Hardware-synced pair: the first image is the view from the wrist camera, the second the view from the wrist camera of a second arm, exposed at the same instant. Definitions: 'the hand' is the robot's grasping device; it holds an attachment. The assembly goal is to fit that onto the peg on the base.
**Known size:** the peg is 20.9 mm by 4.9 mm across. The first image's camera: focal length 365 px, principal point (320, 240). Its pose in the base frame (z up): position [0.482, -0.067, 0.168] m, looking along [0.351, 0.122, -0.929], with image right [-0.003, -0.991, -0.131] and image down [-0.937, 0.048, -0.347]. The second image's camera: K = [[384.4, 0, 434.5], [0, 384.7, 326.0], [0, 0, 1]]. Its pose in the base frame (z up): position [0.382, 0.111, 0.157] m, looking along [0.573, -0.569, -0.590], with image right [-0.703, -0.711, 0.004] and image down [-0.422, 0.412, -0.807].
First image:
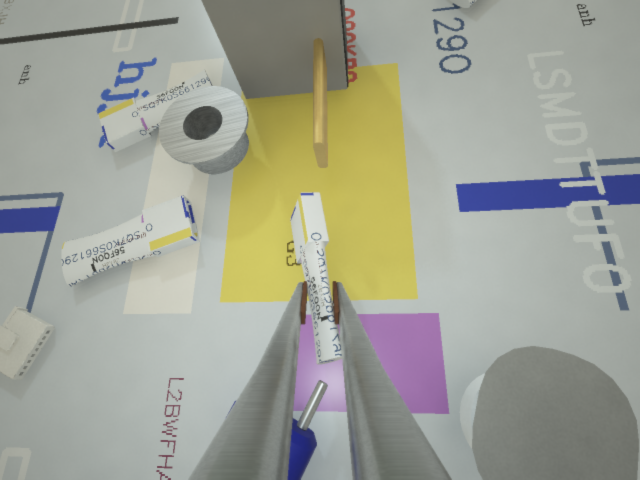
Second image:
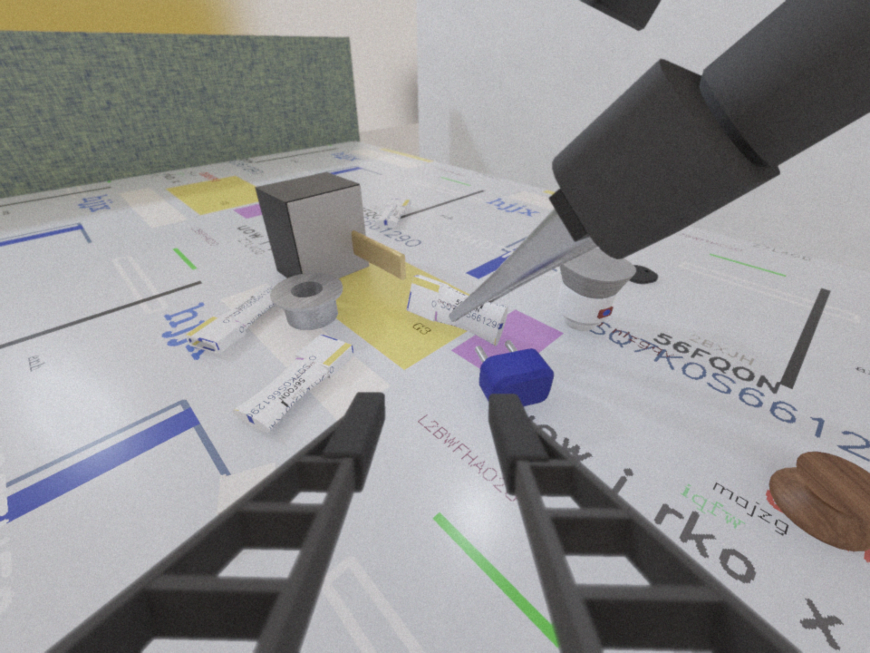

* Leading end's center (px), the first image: (304, 206)
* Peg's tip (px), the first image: (320, 156)
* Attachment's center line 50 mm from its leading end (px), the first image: (322, 313)
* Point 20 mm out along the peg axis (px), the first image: (320, 195)
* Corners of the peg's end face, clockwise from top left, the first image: (312, 143), (323, 142), (328, 167), (318, 168)
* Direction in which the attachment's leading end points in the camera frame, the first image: [-0.16, -0.91, 0.37]
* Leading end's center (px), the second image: (413, 292)
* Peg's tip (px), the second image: (403, 267)
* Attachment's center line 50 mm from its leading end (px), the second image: (475, 316)
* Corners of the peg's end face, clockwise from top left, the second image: (399, 255), (405, 253), (406, 278), (401, 281)
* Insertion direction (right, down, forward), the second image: [-0.70, -0.42, 0.57]
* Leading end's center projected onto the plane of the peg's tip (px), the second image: (394, 282)
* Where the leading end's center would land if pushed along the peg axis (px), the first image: (304, 167)
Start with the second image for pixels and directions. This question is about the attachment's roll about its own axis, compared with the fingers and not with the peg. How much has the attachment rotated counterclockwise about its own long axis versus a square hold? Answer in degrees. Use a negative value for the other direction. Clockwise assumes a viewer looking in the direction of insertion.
-14
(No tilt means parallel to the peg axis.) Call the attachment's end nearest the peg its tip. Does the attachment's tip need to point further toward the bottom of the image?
No
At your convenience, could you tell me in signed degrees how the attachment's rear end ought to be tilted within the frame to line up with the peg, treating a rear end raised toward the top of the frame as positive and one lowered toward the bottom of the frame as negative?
-7°
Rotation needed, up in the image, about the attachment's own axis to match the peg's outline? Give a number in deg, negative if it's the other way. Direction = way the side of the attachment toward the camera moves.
-22
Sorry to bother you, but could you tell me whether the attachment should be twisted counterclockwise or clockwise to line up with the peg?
Counterclockwise
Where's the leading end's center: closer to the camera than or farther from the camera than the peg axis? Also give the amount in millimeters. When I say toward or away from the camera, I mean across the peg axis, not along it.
Closer, 1 mm
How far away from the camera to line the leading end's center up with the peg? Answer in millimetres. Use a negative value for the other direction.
1
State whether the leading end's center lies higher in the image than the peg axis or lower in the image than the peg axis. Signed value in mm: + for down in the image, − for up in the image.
12
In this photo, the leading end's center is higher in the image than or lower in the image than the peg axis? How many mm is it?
Lower, 12 mm
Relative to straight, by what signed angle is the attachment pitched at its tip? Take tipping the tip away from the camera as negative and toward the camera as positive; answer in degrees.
+7°
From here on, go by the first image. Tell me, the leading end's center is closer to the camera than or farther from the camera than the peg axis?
Farther
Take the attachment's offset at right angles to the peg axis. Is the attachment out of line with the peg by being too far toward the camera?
No
